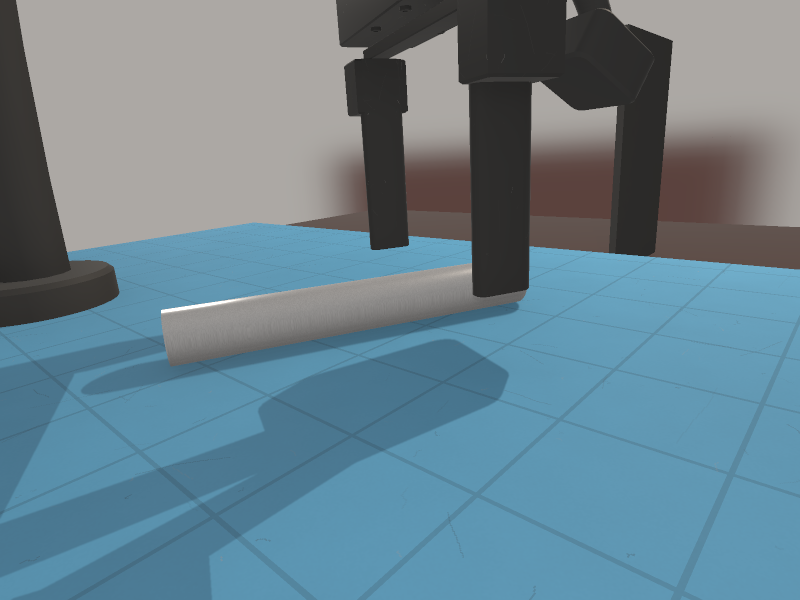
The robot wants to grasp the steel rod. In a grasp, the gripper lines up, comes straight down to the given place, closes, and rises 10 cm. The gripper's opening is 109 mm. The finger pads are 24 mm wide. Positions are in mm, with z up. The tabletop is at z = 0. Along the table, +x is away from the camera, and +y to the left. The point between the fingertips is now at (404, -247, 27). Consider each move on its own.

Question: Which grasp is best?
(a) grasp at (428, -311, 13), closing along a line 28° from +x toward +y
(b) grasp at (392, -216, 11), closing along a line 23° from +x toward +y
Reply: (b)

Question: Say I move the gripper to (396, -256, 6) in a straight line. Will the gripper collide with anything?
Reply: No.
